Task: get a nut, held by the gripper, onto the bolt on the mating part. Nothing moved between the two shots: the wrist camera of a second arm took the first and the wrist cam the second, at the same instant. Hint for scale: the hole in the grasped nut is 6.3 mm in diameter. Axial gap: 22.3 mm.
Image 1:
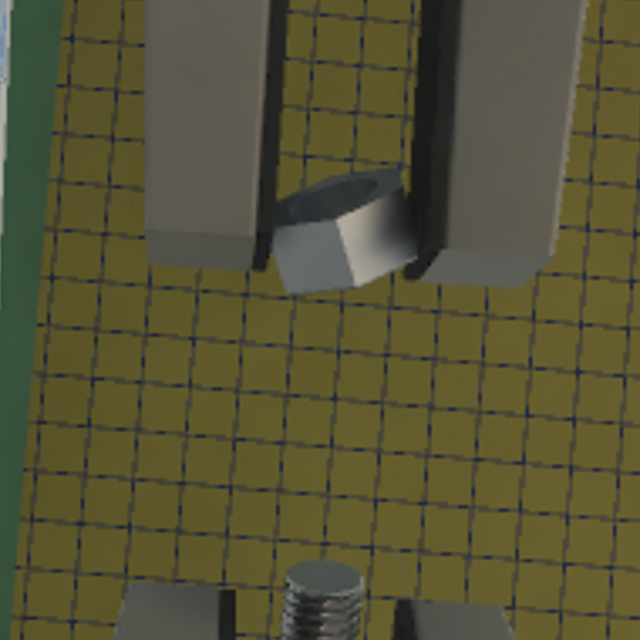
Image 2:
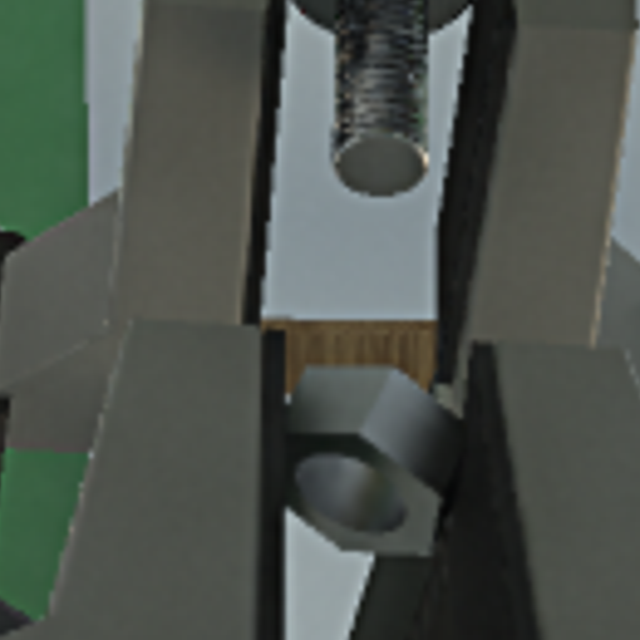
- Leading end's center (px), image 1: (353, 265)
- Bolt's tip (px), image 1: (325, 576)
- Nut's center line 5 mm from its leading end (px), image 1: (333, 198)
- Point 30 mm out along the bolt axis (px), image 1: (365, 169)
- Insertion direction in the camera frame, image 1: [-0.06, 0.89, 0.44]
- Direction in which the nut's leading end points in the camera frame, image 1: [0.31, 0.85, 0.42]
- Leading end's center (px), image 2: (386, 424)
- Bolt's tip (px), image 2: (380, 167)
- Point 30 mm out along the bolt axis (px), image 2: (376, 581)
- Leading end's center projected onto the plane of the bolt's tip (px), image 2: (388, 124)
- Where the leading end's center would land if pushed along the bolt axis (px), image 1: (325, 553)
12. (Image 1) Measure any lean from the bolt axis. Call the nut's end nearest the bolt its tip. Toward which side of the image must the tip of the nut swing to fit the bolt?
Left
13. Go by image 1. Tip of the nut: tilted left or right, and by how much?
Right by 21.1°
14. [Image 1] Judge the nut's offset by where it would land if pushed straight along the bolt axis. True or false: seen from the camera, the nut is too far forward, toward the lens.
False
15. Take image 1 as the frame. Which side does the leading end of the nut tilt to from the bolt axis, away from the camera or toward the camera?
Away
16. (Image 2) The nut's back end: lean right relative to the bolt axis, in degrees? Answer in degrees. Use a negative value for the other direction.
-21.2
